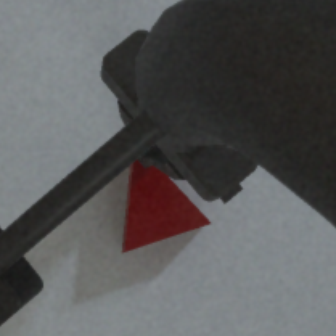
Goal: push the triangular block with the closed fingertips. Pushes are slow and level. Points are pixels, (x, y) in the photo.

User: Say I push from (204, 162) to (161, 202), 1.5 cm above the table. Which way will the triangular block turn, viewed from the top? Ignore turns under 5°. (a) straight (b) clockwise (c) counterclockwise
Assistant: a
